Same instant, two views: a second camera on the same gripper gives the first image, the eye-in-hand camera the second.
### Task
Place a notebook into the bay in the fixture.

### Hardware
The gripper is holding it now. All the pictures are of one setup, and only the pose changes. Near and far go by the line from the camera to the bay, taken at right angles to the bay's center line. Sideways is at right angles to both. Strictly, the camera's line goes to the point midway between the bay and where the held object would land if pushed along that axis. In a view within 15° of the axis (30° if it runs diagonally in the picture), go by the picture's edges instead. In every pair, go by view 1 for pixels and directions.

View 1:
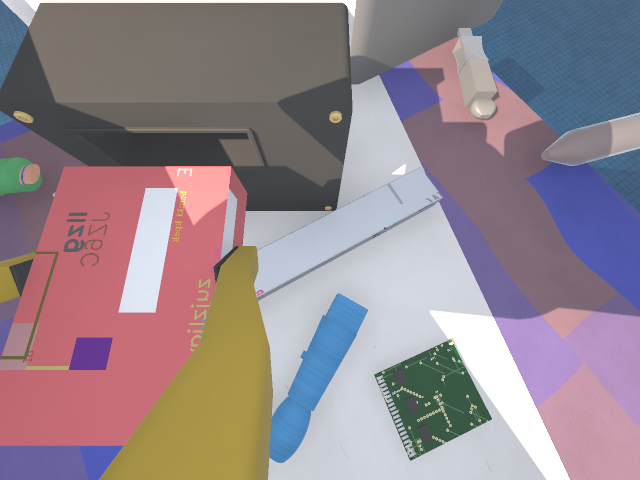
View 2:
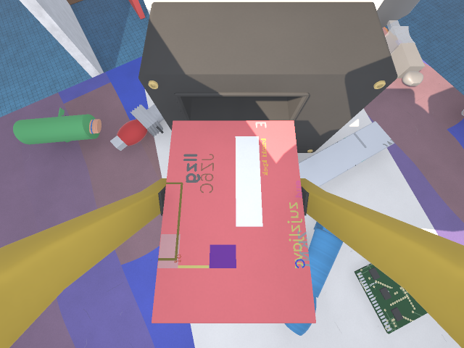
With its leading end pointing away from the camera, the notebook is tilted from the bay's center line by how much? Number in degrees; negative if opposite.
0.0
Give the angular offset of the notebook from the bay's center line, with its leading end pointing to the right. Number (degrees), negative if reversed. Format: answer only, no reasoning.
0.0
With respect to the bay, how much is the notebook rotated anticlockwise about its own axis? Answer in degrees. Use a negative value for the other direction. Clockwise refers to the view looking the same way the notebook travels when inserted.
0.0
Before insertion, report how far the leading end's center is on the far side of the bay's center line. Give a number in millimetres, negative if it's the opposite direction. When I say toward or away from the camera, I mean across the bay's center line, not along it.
3
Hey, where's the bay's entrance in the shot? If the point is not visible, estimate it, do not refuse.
(178,154)
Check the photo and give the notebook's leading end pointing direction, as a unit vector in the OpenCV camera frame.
[0.00, -0.96, 0.28]
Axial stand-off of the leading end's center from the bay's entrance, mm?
12 mm

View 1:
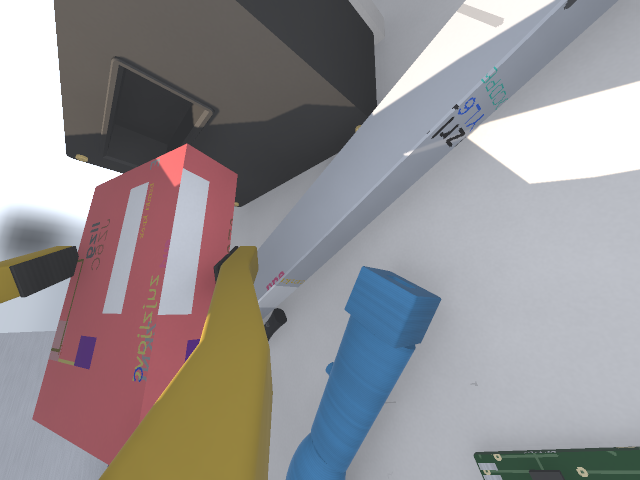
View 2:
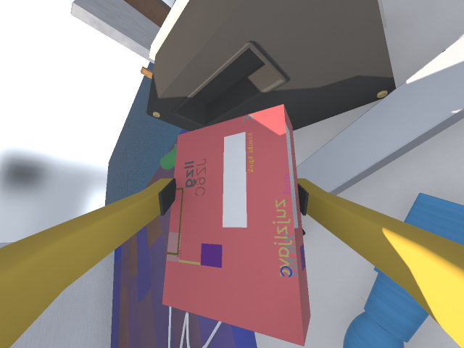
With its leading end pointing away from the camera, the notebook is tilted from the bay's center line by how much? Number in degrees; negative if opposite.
1.3
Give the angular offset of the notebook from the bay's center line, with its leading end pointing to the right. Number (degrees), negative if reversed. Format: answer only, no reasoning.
-0.2
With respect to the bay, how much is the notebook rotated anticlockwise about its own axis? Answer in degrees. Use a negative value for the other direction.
-18.1
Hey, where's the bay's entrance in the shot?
(148,138)
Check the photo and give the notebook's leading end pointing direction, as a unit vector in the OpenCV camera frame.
[0.00, -0.96, 0.27]
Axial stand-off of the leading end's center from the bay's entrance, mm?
17 mm

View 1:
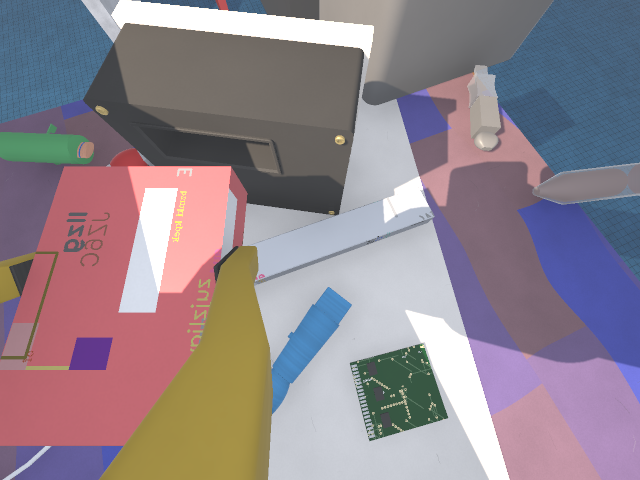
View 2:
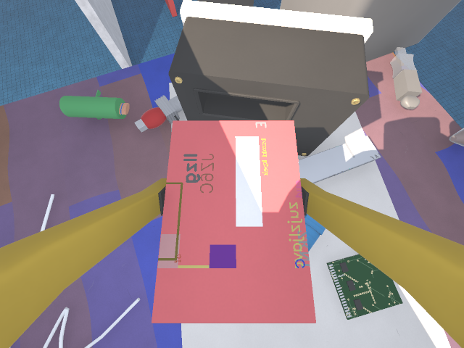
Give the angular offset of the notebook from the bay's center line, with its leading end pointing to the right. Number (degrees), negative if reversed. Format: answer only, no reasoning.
-7.3
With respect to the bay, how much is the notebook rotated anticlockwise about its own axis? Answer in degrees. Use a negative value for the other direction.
0.0
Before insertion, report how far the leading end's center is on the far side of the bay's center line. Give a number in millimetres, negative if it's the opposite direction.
-13
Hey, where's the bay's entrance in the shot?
(211,151)
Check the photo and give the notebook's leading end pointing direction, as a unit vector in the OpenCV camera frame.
[0.00, -0.96, 0.28]
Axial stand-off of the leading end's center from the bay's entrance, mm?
28 mm
